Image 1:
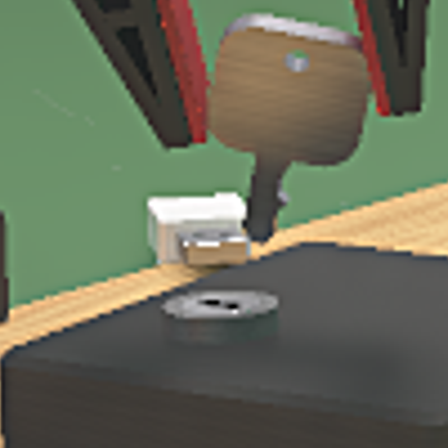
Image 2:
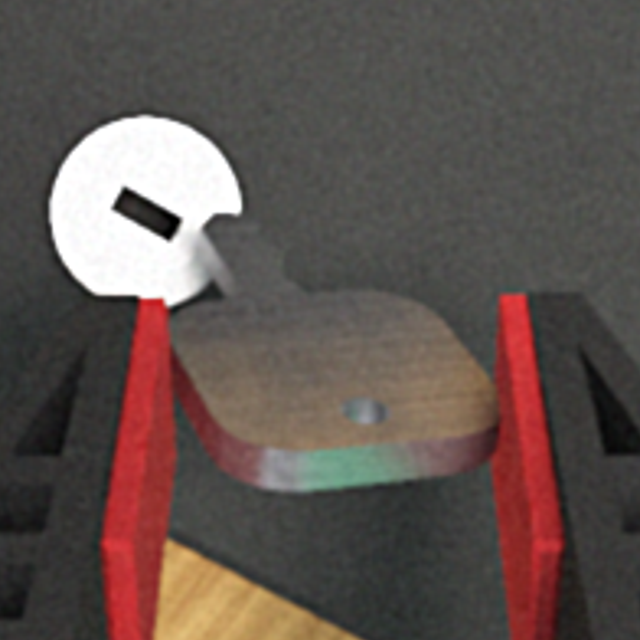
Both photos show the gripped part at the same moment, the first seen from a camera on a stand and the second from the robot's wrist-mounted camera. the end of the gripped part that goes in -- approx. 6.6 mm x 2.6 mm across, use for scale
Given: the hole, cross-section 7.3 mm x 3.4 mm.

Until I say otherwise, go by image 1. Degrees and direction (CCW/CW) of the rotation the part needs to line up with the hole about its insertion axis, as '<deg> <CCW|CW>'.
29 CW
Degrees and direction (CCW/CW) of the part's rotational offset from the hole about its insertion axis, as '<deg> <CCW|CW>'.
29 CCW
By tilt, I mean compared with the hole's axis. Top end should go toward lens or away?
away
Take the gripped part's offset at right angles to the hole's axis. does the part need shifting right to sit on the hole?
no
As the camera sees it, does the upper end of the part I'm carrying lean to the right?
Yes
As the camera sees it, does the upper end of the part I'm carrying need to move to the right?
No
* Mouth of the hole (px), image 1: [221, 304]
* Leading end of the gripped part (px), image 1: [259, 239]
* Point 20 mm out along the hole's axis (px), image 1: [217, 185]
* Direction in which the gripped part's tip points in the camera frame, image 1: [-0.28, 0.80, 0.53]
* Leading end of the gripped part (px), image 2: [221, 222]
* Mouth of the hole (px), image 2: [146, 213]
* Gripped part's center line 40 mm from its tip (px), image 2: [372, 445]
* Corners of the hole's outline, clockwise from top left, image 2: [122, 180], [187, 217], [170, 246], [106, 210]
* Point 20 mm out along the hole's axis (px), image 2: [156, 221]
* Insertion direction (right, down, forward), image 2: [-0.14, -0.15, 0.98]
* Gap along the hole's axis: 10.9 mm
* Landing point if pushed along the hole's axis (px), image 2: [212, 217]
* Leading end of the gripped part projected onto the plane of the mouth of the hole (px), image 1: [261, 304]
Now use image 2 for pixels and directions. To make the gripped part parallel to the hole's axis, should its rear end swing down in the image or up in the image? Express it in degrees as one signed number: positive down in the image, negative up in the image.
-24
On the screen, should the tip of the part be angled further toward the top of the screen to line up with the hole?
No
